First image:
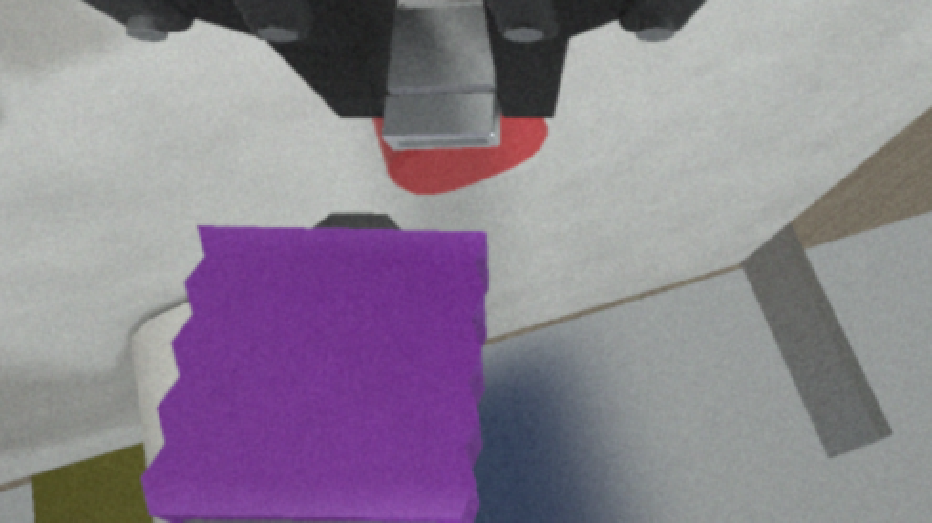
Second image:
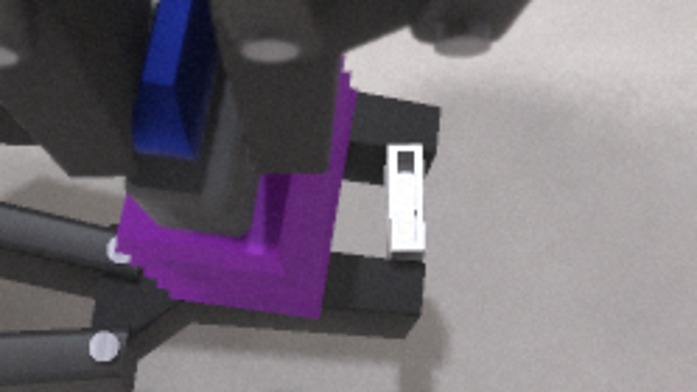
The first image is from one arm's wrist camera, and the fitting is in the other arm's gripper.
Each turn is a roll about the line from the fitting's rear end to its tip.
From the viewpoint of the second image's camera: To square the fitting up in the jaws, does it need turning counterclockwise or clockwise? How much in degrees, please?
Counterclockwise, 10°
